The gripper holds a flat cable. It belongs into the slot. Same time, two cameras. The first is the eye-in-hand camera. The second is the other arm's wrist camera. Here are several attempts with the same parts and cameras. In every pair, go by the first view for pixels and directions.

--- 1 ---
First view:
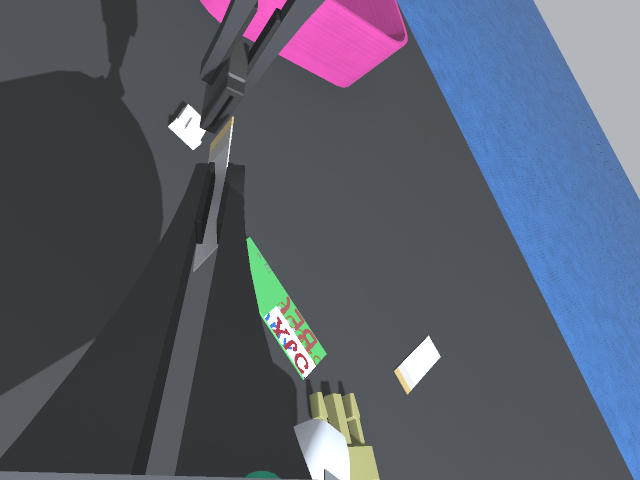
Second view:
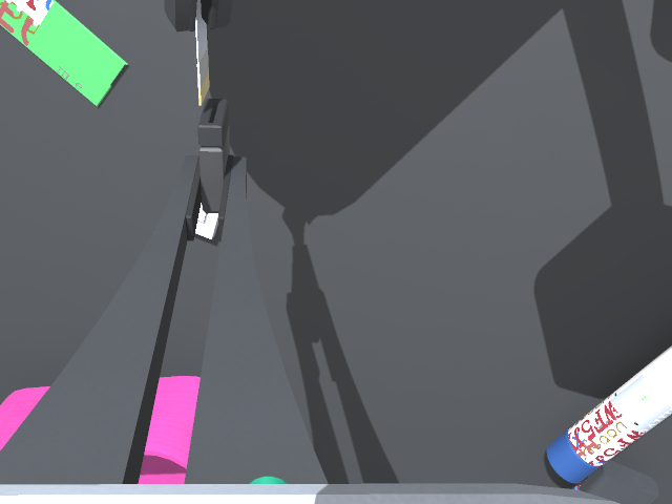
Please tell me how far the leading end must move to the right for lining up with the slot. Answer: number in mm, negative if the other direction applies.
-1
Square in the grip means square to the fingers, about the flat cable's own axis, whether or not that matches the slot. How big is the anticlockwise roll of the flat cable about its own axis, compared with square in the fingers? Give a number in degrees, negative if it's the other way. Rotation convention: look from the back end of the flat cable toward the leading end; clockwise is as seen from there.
-31
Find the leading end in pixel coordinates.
(222, 130)
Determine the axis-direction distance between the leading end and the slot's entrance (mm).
2

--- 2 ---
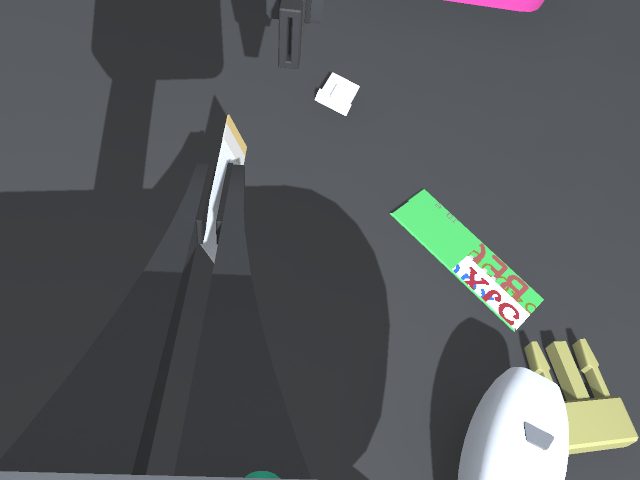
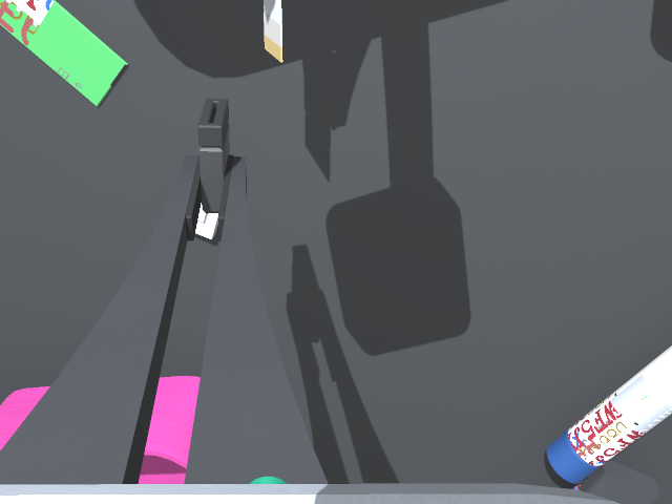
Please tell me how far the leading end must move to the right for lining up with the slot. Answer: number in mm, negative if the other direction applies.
9
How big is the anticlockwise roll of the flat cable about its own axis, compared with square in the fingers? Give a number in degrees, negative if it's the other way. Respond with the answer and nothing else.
22
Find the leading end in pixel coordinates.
(237, 131)
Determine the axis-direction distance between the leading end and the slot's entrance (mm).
5

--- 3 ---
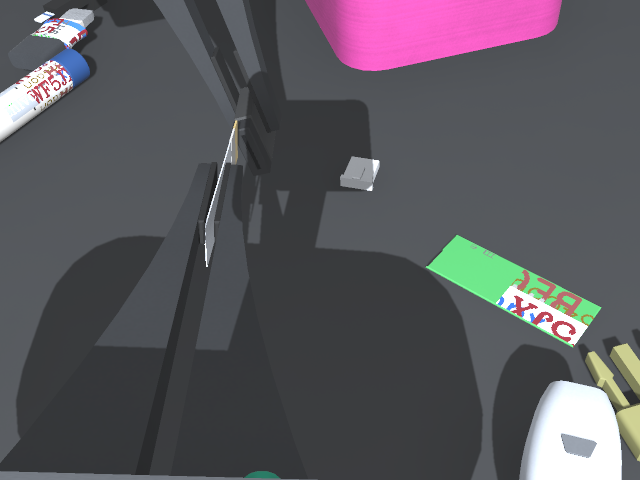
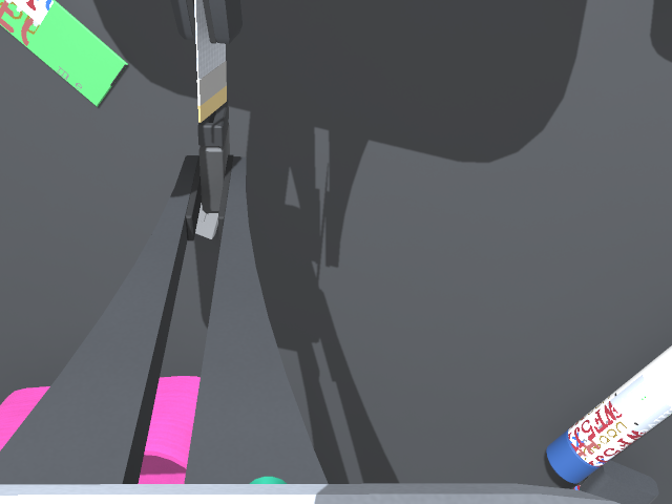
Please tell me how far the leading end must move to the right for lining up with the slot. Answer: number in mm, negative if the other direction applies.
5
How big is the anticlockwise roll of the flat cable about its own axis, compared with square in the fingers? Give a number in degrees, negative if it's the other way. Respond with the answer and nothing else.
0
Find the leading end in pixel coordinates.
(236, 139)
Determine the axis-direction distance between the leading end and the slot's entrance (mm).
3

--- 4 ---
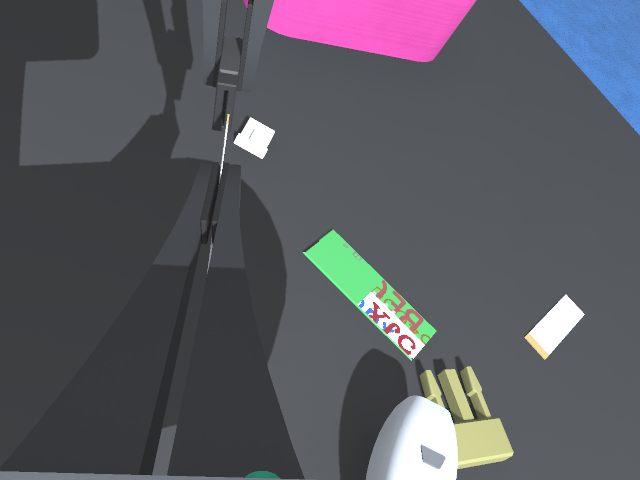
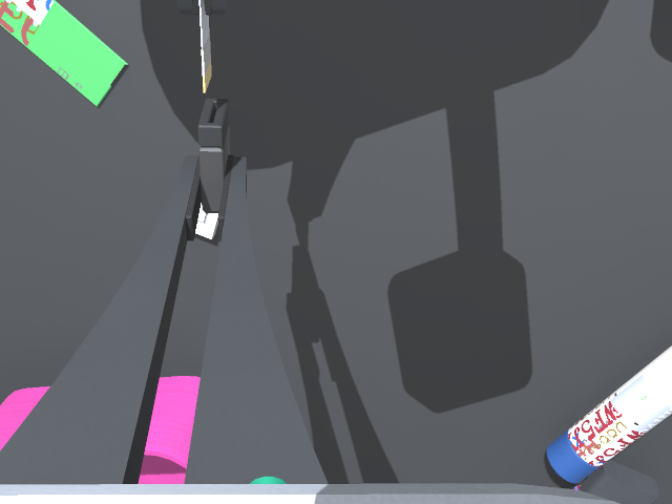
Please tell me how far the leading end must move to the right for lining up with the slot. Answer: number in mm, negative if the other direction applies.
-2
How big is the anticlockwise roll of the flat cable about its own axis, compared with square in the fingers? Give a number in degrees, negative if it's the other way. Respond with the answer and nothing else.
-8
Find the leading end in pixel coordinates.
(226, 130)
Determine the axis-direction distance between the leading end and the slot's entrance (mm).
6

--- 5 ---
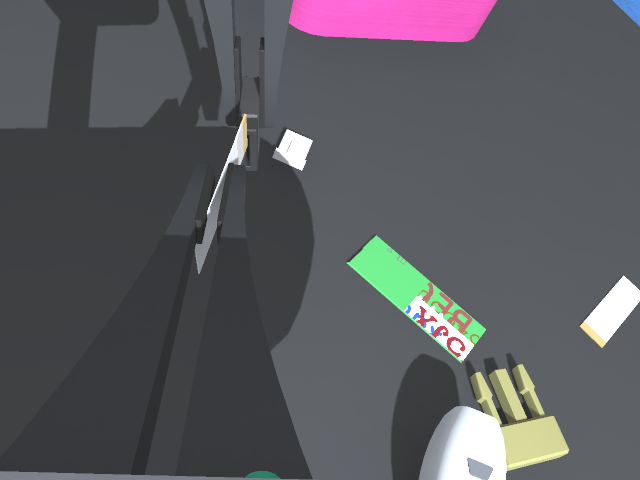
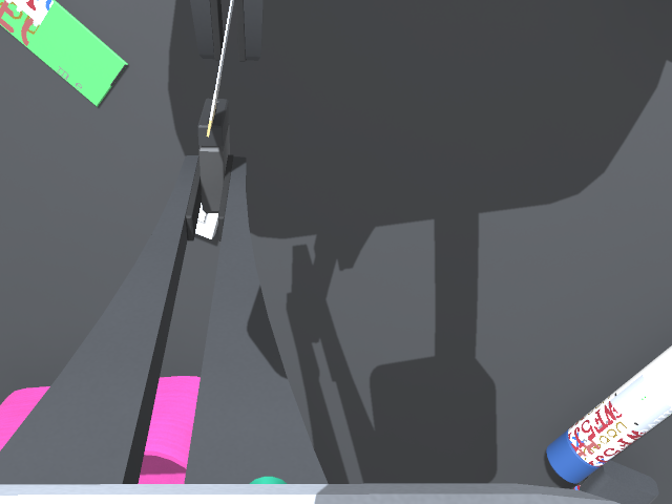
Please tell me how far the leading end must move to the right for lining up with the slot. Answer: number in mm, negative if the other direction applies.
1
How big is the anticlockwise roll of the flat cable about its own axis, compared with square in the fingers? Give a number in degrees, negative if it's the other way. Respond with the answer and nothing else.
0
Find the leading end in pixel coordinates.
(246, 130)
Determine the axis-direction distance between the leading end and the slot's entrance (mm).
0
